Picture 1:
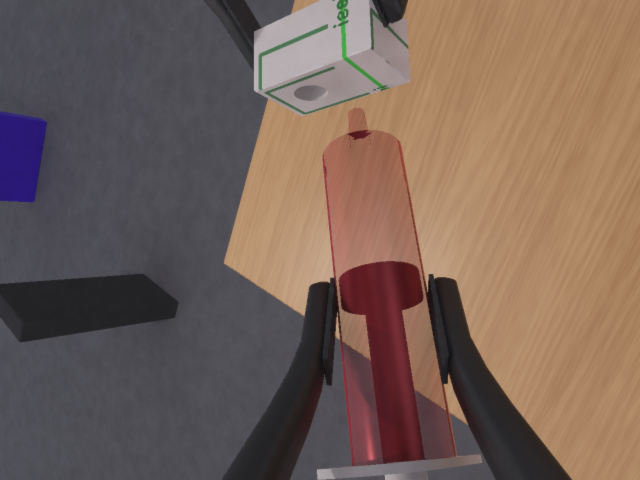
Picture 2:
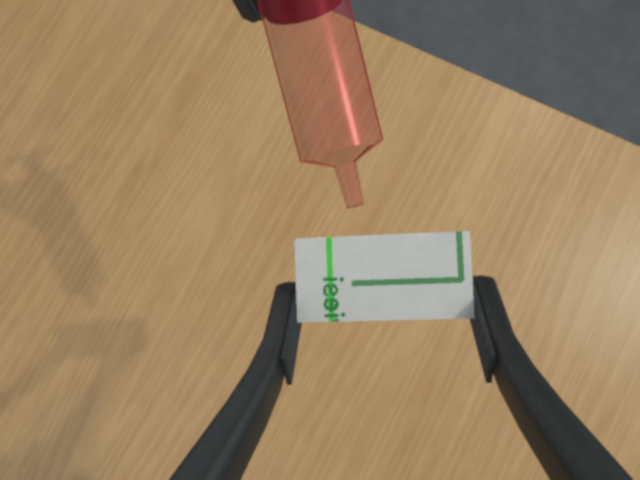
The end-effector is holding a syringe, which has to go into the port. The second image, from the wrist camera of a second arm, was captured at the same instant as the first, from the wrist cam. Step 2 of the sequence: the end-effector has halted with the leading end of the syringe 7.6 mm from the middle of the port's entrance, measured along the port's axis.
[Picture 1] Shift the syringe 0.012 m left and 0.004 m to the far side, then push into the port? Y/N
No. Tilt the syringe's rear end 4 degrees left and 15 degrees to the far side, pivoting on its tip. Then make that move, and slide it straight in.
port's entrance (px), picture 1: (310, 93)
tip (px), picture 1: (356, 113)
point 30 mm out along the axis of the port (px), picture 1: (313, 203)
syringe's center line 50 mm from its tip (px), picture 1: (382, 301)
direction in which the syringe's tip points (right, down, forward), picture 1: [-0.08, -0.91, 0.41]
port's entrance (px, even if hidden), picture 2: (409, 236)
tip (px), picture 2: (355, 206)
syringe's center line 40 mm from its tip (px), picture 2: (310, 28)
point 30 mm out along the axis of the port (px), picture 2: (403, 100)
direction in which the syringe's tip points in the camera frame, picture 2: [0.25, 0.96, 0.12]
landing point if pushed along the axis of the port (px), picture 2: (356, 239)
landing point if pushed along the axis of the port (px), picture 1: (355, 85)
